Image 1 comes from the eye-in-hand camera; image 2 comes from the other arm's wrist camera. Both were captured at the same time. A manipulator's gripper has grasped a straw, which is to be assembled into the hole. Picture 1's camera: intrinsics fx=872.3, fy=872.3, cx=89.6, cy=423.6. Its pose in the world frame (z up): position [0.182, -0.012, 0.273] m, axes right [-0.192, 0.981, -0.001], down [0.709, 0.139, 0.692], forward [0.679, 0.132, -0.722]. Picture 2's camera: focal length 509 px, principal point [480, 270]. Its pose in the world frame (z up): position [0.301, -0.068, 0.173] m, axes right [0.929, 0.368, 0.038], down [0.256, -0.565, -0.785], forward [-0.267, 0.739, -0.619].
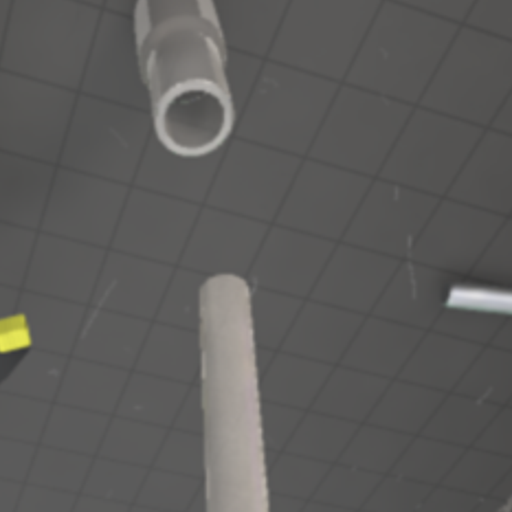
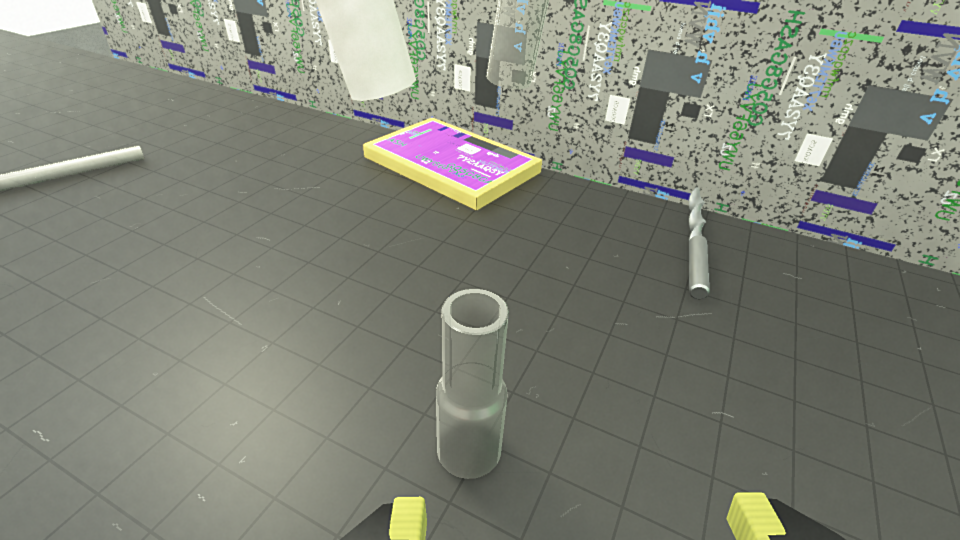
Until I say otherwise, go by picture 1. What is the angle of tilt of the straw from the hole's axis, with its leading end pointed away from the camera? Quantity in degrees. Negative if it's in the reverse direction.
-6
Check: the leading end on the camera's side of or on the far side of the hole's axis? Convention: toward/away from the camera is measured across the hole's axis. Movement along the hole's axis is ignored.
Far side
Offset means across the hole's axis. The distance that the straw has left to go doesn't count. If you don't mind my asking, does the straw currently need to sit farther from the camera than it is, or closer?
closer
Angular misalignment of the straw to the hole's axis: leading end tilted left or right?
Right
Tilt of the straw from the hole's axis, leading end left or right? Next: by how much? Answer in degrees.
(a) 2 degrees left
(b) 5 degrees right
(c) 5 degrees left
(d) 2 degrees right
b
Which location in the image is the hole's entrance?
[194, 119]
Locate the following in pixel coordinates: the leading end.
[224, 293]
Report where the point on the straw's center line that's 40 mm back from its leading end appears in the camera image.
[234, 466]
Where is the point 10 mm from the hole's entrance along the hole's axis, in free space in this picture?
[197, 139]
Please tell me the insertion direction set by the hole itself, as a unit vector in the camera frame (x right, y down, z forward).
[0.00, -0.69, 0.72]
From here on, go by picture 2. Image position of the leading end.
[508, 79]
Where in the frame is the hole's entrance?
[475, 309]
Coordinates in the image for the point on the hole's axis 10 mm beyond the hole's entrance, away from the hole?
[476, 281]
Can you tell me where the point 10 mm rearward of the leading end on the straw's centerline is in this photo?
[518, 27]
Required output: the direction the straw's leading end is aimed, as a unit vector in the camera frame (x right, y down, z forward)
[-0.14, 0.73, 0.67]
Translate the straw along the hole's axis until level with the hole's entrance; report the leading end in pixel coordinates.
[492, 310]
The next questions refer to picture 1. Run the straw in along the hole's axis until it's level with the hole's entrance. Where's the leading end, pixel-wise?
[194, 138]
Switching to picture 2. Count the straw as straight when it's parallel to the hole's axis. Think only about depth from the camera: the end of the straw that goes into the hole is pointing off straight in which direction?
Away from the camera
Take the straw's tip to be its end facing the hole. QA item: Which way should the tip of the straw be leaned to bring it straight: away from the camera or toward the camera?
The tip should be leaned 4° toward the camera.
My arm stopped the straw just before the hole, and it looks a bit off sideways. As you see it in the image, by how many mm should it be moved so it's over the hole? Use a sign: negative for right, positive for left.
+4.6 mm
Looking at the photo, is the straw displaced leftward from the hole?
No
